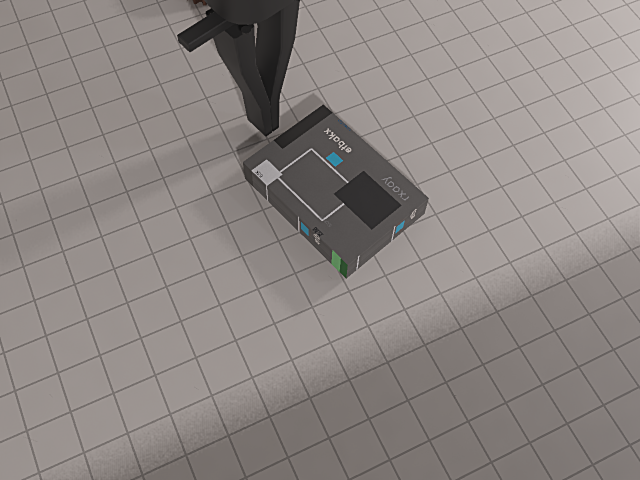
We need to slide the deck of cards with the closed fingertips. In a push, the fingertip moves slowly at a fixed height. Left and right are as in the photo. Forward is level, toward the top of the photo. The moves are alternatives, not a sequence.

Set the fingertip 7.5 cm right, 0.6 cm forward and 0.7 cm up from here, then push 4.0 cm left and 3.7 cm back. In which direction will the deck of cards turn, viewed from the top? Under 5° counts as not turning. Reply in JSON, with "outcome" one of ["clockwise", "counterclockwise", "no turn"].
{"outcome": "counterclockwise"}

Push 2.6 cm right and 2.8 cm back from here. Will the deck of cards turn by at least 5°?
No.

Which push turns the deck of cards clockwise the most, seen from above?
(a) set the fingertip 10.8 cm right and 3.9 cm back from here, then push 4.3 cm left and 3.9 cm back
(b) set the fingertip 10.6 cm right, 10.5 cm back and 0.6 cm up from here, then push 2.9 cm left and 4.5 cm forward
(a)

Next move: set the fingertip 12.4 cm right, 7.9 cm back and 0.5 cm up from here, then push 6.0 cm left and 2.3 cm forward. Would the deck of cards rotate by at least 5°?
No

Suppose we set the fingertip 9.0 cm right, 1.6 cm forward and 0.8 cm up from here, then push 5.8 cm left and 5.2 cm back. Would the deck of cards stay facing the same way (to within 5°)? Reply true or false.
false

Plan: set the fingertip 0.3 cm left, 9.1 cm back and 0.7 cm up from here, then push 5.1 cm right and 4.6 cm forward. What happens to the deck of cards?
It slides along with almost no turn.
